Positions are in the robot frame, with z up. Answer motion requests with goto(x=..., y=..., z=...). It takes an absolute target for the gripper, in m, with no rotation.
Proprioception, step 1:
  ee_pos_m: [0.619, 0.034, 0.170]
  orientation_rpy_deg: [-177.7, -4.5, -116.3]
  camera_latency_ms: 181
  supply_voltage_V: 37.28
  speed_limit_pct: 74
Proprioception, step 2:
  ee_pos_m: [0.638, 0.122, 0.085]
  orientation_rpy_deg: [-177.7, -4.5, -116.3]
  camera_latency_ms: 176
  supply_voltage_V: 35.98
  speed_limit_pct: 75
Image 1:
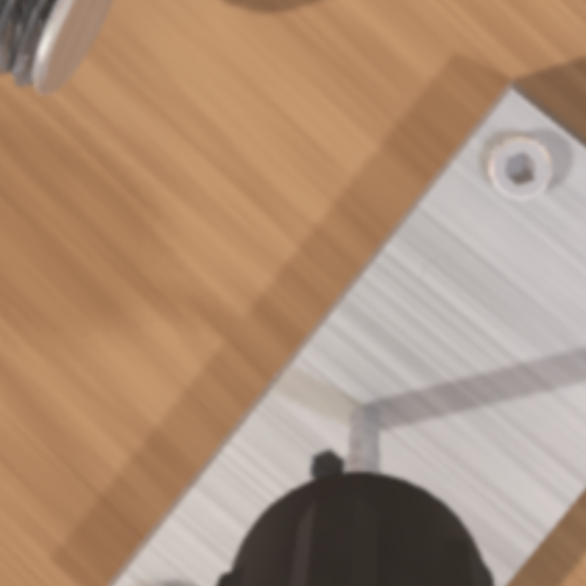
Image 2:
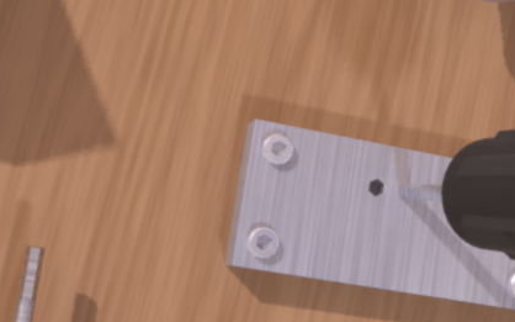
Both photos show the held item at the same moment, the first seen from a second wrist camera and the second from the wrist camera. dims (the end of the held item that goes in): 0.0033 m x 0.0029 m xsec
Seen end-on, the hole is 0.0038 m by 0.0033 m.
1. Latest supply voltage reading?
35.98 V
